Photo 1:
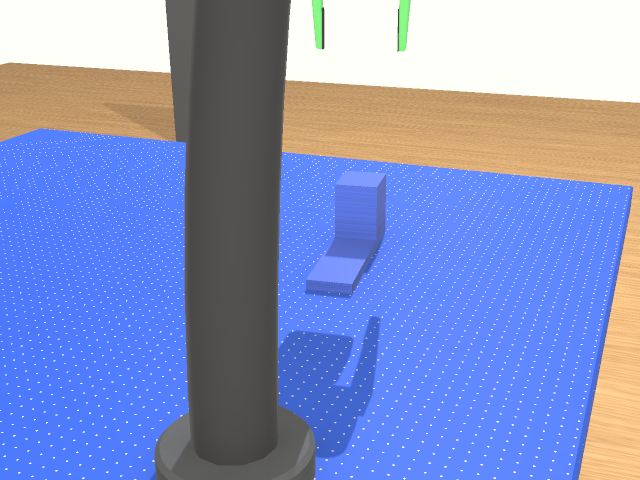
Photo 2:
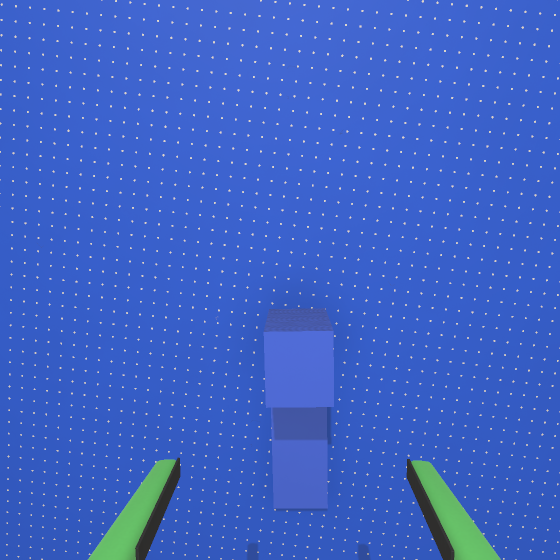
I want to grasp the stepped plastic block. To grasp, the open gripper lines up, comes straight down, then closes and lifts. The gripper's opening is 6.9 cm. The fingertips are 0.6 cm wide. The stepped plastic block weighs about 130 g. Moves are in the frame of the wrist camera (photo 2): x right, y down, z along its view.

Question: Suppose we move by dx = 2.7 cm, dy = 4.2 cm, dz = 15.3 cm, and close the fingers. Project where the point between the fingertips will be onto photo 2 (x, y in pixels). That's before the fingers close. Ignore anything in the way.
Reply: [327, 430]

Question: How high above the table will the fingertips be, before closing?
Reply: 3.4 cm

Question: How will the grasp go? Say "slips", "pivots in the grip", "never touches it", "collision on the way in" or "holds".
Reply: never touches it

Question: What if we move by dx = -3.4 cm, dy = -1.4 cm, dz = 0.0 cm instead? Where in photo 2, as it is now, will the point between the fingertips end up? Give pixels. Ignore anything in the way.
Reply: [180, 421]
